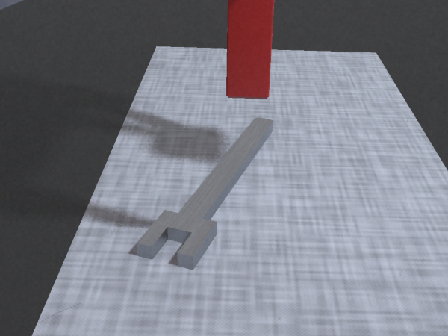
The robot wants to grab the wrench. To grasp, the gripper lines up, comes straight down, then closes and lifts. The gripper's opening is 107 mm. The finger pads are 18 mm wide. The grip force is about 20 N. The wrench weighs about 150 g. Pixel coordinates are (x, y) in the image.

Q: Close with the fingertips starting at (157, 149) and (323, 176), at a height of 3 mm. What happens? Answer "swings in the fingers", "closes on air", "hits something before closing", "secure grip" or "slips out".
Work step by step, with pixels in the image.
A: Way in: clear.
The fingers overlap it by 5 mm from their tips.
Width at the pads: 13 mm
Once gripped, the pads press on it head-on.
Weight: about 150 g
Center of mass: (219, 183), 29 mm horizontally from the middle of where it's gripped
The pads can hold that.
Answer: secure grip
